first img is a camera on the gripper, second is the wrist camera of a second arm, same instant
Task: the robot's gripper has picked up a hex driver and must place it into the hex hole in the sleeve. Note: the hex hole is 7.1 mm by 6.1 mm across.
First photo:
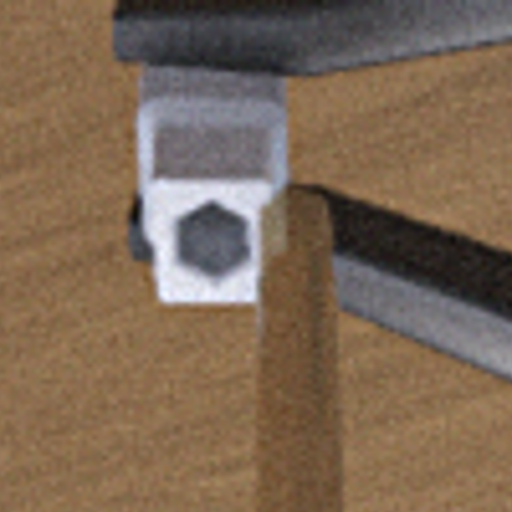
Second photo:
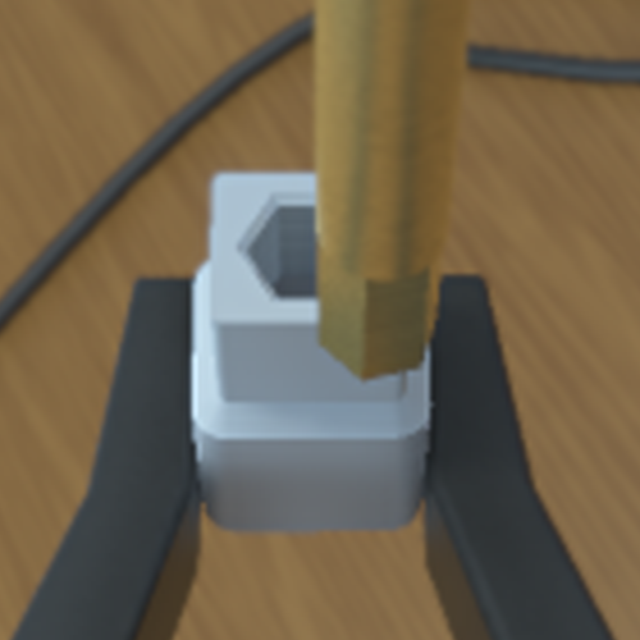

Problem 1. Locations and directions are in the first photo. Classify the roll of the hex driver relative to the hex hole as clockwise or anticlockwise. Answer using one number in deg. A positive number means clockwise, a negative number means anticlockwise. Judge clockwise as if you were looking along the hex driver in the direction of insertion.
-14
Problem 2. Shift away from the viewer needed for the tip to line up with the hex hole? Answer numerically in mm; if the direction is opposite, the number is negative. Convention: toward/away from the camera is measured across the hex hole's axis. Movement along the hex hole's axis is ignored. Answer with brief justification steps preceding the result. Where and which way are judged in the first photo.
The first photo: tip at (295, 218), hex hole at (212, 242)
The second photo: tip at (377, 334), hex hole at (310, 246)
Let g be the gap along the axis, d the offset away from the first photo's camera, and s the offset to the right in the first photo
s ≈ 6.8 mm
In the first photo it looks -2.3 mm out along the axis: 0.51 g + 0.86 d - 0.03 s = -2.3
In the second photo it looks 3.4 mm across the axis (right is positive): -1.0 d - 0.03 s = 3.4
Solving: g = 2.0 mm, d = -3.6 mm
Final answer: +3.6
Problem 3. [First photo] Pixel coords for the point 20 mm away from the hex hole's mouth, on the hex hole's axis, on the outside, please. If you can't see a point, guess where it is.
(209, 382)
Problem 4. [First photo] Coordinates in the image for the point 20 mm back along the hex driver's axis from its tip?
(297, 359)
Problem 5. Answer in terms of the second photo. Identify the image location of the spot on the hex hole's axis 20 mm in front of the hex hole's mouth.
(308, 2)
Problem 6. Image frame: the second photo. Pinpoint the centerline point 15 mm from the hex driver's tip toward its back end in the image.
(385, 162)
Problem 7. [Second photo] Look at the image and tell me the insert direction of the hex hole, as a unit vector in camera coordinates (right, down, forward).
[-0.03, 0.49, 0.87]
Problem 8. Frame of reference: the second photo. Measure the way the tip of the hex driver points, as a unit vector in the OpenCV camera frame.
[-0.03, 0.49, 0.87]
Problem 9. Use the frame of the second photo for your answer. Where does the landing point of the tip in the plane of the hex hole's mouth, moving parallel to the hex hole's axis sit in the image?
(376, 355)
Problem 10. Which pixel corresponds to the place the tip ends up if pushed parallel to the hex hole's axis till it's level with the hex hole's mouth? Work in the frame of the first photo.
(295, 204)
